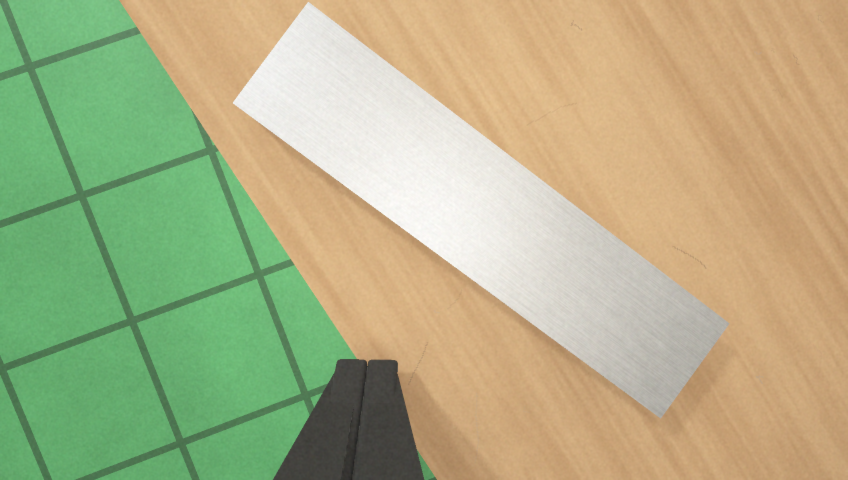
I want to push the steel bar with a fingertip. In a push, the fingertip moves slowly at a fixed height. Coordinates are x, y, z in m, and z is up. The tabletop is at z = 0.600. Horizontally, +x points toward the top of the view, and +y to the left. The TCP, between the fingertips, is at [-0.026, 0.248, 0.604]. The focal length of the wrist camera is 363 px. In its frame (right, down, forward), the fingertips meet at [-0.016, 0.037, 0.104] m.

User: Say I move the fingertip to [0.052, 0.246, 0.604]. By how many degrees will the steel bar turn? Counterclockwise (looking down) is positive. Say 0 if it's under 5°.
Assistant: -23

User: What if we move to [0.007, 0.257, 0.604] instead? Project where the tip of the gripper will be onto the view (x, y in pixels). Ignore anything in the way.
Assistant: [337, 253]

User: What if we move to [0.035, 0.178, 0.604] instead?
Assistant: [610, 155]

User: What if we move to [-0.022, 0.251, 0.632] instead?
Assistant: [341, 401]
